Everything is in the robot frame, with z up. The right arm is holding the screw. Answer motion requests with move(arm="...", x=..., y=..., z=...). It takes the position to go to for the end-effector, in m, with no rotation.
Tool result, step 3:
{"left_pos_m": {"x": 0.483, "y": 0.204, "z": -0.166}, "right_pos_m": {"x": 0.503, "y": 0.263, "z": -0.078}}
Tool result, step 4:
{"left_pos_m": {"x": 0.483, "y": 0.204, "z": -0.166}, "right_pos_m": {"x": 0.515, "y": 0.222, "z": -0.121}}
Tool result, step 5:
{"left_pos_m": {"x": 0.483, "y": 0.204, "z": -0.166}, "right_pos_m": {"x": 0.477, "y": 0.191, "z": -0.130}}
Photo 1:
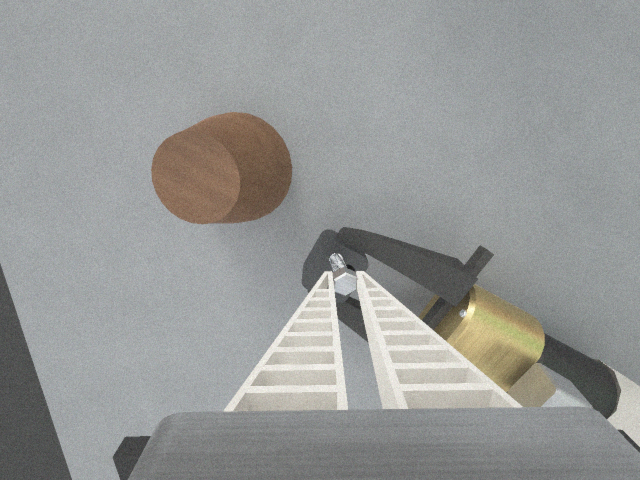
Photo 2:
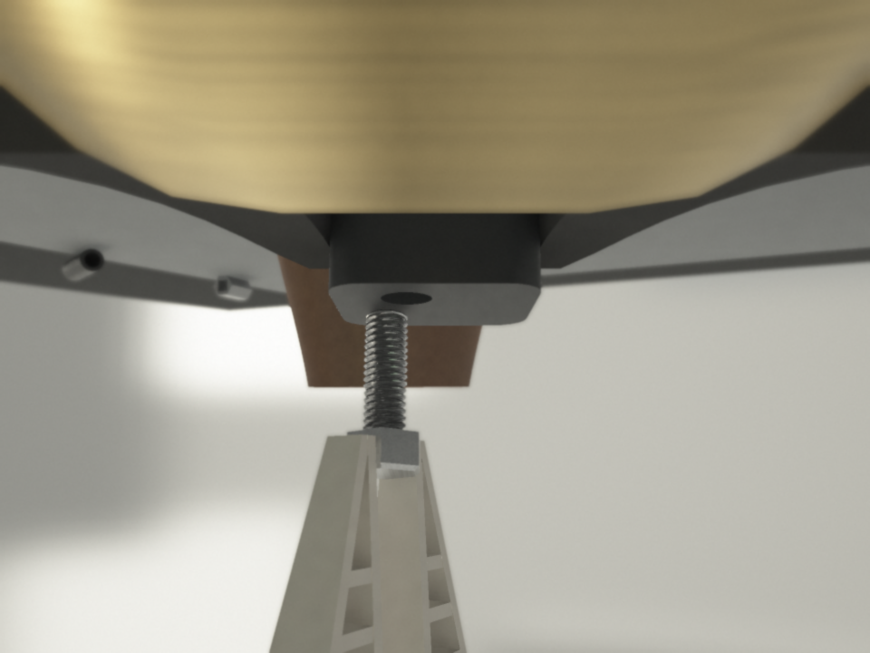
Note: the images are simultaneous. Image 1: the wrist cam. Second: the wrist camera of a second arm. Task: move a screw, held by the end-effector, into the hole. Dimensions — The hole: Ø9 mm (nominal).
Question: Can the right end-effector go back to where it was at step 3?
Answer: move(arm="right", x=0.503, y=0.263, z=-0.078)
